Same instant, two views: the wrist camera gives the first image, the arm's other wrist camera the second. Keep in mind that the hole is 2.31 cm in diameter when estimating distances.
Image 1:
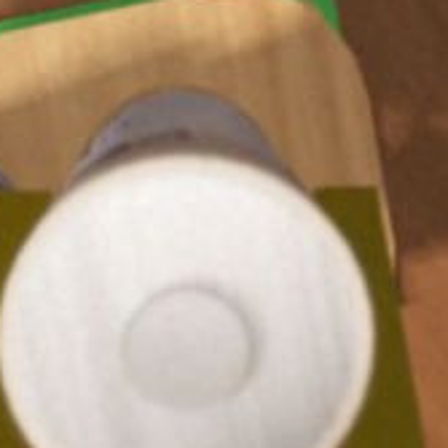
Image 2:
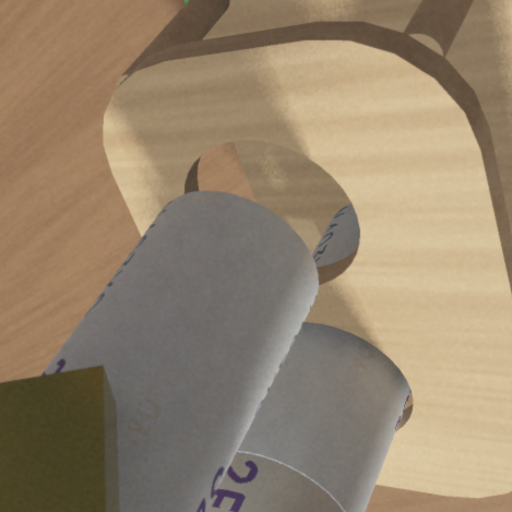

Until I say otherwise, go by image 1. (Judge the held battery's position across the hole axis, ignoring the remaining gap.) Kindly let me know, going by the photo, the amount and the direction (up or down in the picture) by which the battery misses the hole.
Up, 0.8 mm
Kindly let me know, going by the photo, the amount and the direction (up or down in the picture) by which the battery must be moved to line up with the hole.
Down, 0.8 mm
